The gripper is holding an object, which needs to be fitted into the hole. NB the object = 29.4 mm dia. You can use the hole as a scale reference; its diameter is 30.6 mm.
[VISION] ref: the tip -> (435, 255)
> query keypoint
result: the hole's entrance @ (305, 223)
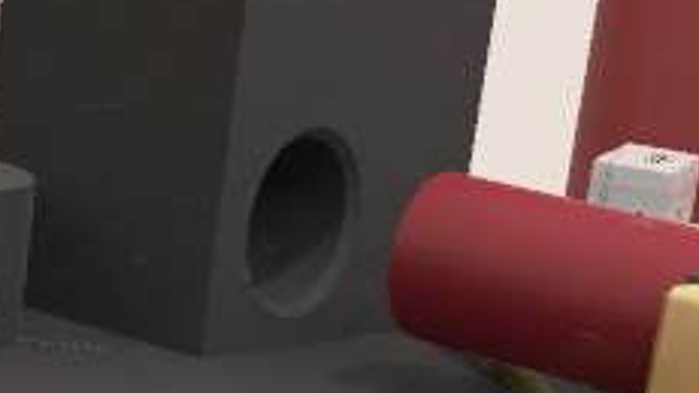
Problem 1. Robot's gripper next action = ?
It's lined up and straight, so push it straight in.
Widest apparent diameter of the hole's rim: 172 px
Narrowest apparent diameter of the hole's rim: 94 px
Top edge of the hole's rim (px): (326, 139)
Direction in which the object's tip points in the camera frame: [-0.80, -0.28, 0.52]
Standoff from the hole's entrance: 28.0 mm
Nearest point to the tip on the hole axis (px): (435, 256)
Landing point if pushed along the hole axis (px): (305, 223)
